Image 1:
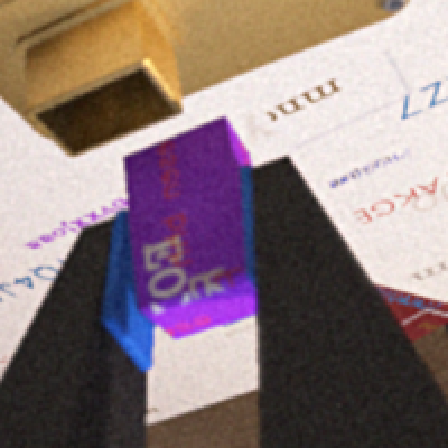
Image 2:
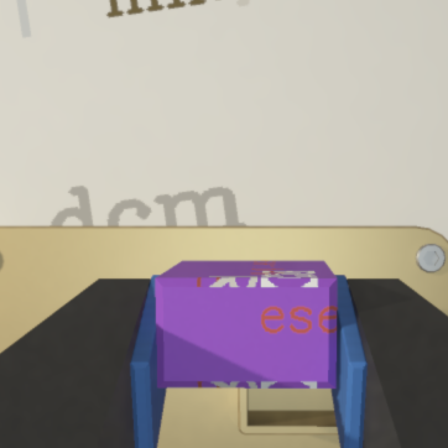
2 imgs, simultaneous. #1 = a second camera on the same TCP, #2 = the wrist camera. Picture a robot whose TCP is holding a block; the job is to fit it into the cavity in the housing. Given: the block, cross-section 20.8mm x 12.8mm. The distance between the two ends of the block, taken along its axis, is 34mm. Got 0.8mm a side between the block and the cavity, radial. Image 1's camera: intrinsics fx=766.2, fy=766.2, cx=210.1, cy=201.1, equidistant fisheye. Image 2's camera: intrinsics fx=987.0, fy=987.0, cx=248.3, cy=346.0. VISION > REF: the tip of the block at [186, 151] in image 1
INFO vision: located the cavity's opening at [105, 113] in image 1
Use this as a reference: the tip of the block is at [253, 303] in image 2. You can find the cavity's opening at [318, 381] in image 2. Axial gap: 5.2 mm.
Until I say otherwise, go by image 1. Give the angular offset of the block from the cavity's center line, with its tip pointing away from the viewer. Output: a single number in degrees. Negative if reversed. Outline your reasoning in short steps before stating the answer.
Tip at [186, 151]
30 mm back along its center line: [210, 289]
If it were straight, that would be at [211, 293]
The difference has a component of 4.3 px toward the viewer
At about 2.73 px/mm, that's 4.3 / 2.73 = 1.6 mm
Its rear end leans asin(1.6 / 30) = 3° that way, so its tip points away from the viewer
Answer: +3

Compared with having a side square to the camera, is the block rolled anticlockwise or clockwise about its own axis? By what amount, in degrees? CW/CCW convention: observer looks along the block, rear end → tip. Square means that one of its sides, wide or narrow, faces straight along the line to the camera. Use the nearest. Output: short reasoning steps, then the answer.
Across its tip, its midline runs from [142, 169] to [232, 133]
Square to the camera, that would run from [137, 160] to [236, 142]
So it's rolled about 18° anticlockwise
Answer: 18° anticlockwise

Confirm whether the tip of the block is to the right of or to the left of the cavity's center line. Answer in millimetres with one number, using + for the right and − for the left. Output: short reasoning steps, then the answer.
Tip at [186, 151], cavity at [105, 113]
Gap along the axis ≈ 5.2 mm
Pushed straight in, it lands at [182, 129]
Its miss has a component of 74.4 px to the right
Scale that way ≈ 5.35 px/mm
Offset = 74.4 / 5.35 = 13.9 mm
Answer: +13.9

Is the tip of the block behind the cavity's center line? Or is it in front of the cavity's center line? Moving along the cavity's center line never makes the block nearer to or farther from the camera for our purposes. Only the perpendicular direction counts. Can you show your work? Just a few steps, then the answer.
Tip at [186, 151], cavity at [105, 113]
Gap along the axis ≈ 5.2 mm
Pushed straight in, it lands at [182, 129]
Its miss has a component of 26.6 px away from the viewer
Scale that way ≈ 3.43 px/mm
Offset = 26.6 / 3.43 = 7.8 mm
Answer: behind
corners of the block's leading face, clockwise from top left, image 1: [128, 153], [221, 115], [243, 149], [154, 184]
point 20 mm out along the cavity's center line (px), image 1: [114, 203]
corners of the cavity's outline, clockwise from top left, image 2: [246, 334], [391, 335], [390, 426], [247, 426]
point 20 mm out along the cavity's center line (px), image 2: [327, 400]
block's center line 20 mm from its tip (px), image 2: [249, 319]
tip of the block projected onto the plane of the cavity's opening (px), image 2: [253, 301]
